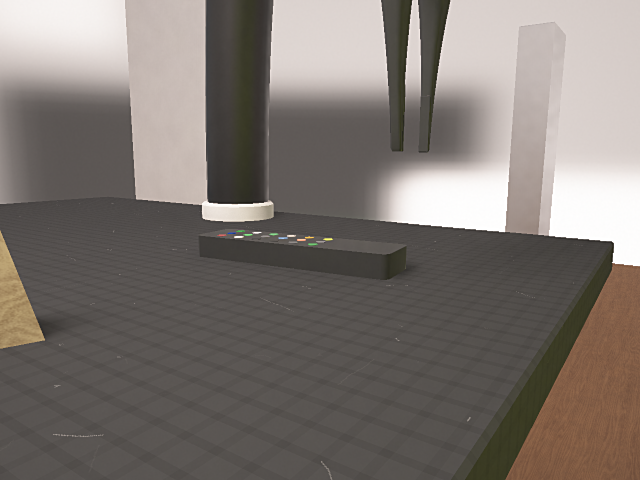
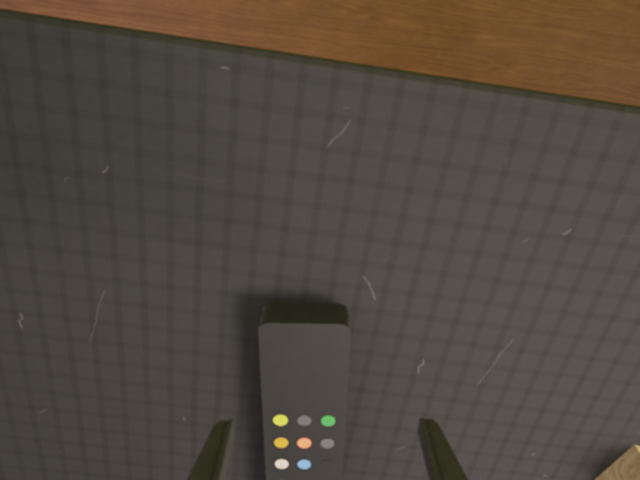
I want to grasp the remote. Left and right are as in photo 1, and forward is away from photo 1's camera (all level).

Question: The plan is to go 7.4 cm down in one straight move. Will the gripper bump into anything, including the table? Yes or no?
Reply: No
